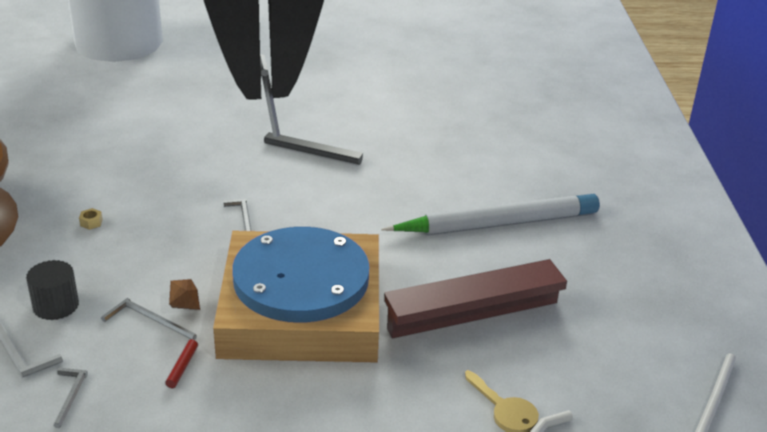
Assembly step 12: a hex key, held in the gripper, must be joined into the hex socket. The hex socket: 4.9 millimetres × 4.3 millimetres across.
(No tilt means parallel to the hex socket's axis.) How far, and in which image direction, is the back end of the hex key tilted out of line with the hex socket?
8° to the left

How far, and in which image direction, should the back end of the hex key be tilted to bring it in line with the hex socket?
8° to the right

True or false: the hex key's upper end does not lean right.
true

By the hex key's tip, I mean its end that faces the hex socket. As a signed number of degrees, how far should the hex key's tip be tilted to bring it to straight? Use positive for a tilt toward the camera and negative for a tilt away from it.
+2°

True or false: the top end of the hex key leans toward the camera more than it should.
True

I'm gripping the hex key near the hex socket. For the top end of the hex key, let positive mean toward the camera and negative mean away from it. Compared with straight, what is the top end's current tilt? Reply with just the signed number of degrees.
2
